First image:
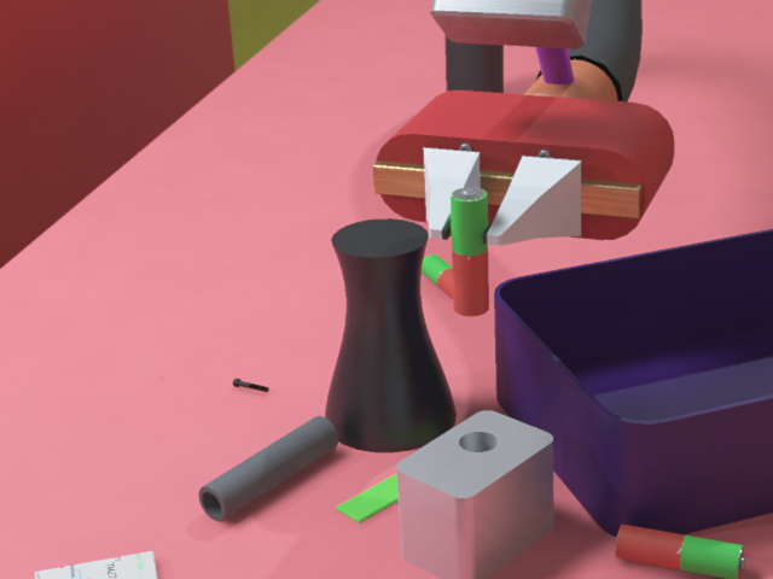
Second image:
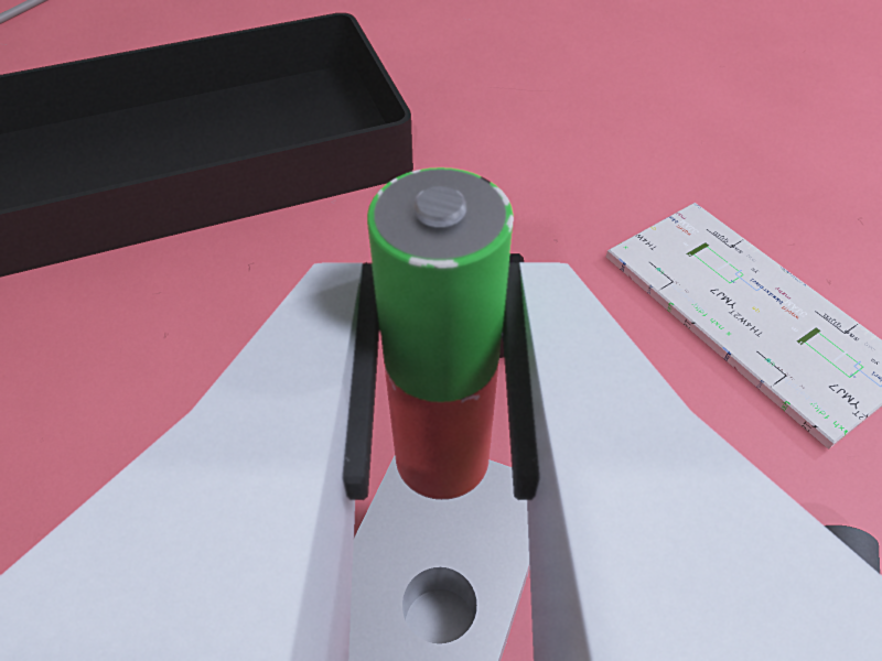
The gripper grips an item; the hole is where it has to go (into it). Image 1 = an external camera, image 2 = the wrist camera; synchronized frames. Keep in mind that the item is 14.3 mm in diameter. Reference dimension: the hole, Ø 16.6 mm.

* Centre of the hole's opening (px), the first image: [478, 441]
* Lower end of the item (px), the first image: [471, 309]
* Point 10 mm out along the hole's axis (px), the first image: [477, 421]
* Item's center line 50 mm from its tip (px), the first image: [468, 193]
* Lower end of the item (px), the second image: [442, 457]
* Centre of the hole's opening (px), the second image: [439, 604]
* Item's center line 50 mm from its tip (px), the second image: [440, 211]
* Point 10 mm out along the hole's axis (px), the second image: [439, 589]
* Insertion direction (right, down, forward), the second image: [0.00, 0.62, 0.79]
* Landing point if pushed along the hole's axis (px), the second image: [441, 592]
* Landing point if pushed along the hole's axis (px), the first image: [475, 444]

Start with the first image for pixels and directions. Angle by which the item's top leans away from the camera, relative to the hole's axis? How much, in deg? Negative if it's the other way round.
0

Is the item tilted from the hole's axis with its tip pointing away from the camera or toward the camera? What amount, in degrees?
0°

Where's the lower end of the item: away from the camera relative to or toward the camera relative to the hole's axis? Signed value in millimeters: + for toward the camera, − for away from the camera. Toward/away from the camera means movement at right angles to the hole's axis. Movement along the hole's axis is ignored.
2.3

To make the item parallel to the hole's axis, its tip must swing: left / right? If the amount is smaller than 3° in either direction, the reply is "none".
none

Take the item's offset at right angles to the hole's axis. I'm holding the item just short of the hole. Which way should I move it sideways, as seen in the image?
Right.

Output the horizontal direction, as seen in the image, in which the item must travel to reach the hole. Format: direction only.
right
